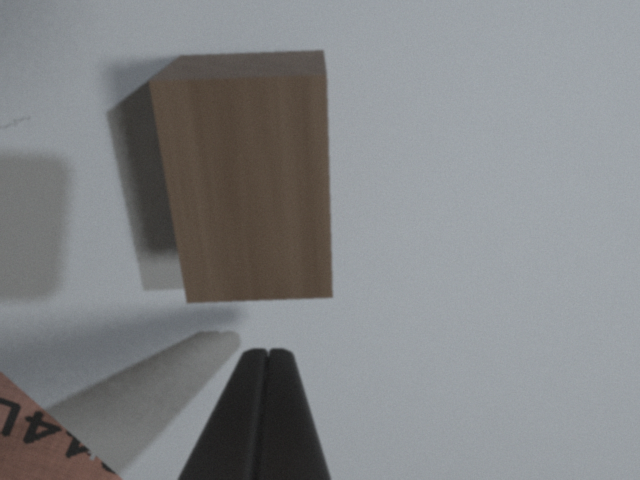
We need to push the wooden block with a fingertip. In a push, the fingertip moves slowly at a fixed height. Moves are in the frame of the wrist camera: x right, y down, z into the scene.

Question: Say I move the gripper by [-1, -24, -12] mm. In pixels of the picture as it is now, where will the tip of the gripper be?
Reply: [258, 265]

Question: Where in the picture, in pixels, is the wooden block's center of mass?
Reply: [255, 175]

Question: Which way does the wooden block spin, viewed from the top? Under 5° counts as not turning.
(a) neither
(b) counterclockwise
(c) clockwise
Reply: a
